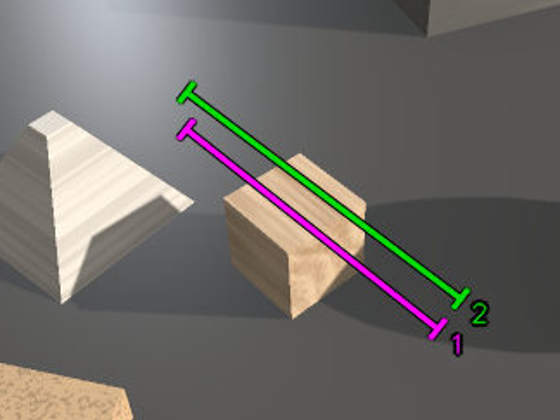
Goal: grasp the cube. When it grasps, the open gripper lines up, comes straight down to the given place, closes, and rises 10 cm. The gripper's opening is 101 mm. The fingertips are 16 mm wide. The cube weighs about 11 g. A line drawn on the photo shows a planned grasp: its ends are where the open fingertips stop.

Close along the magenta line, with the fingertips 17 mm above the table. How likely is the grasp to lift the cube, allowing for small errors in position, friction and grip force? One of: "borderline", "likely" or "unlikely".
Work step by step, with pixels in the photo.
Open fingertips: (186, 129) and (437, 329)
Way in: clear.
The fingers overlap it by 9 mm from their tips.
Width at the pads: 25 mm
Once gripped, the pads press on it head-on.
Weight: about 11 g
Center of mass: (296, 234), 2 mm horizontally from the middle of where it's gripped
The pads can hold that.
Answer: likely
